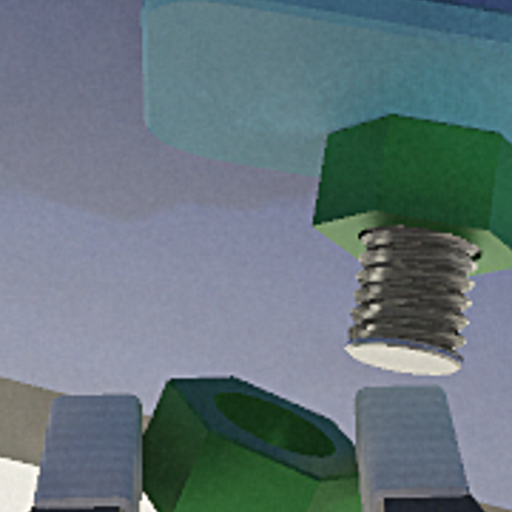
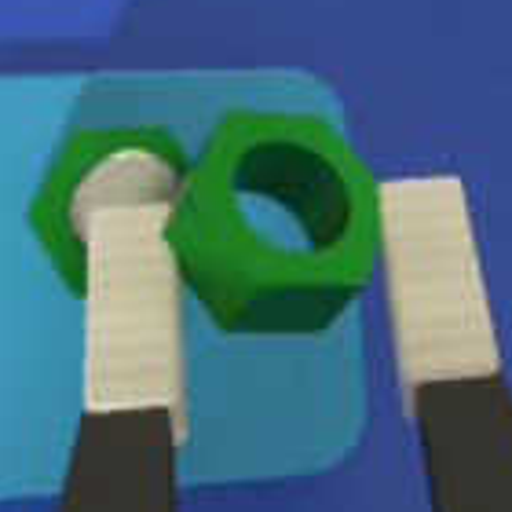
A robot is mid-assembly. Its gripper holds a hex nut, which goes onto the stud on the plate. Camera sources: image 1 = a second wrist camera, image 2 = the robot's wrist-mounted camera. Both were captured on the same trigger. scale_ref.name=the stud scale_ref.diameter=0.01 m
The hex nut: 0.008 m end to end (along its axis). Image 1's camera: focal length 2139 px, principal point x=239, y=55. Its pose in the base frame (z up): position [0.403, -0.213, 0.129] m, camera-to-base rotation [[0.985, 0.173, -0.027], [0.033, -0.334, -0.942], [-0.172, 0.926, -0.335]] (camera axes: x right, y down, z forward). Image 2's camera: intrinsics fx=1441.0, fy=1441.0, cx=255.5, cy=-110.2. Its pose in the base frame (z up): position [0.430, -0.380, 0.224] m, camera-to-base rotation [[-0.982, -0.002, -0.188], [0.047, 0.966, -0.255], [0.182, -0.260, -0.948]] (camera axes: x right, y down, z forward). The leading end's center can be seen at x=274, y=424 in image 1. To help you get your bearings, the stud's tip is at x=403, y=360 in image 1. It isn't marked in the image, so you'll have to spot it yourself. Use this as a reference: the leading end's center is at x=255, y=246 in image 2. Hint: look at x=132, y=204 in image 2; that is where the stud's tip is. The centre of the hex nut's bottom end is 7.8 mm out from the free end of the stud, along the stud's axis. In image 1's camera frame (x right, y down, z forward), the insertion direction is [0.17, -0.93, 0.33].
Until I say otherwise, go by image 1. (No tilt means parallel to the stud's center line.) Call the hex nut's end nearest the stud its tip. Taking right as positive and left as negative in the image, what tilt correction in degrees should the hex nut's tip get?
-14°

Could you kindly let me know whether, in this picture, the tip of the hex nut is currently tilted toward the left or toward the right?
The tip is tilted toward the right.

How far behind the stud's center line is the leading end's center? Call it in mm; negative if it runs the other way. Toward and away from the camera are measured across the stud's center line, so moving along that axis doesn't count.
-4.7

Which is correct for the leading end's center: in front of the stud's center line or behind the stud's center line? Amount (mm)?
4.7 mm in front

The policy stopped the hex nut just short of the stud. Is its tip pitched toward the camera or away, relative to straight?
Its tip is pitched toward the camera.

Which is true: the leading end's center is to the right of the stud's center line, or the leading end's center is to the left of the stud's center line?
left

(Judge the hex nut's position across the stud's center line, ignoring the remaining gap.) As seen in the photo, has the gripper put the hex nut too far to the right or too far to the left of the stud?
It has put it too far to the left.
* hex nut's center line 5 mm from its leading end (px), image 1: x=250, y=479
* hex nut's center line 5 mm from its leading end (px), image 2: x=276, y=216
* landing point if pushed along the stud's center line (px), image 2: x=239, y=248
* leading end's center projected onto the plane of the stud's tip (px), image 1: x=290, y=328
